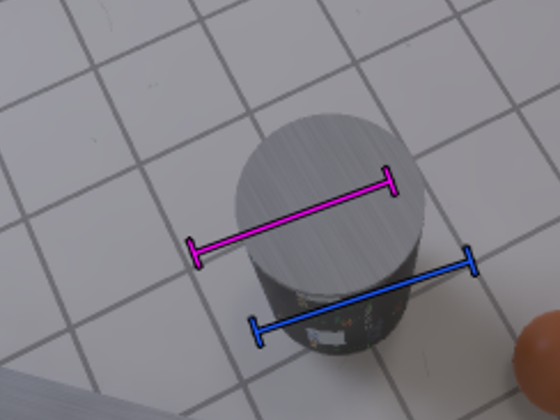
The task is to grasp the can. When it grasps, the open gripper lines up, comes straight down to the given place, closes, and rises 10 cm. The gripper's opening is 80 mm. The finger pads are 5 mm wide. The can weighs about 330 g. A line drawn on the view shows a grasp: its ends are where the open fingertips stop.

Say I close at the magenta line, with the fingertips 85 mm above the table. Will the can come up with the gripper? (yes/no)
no
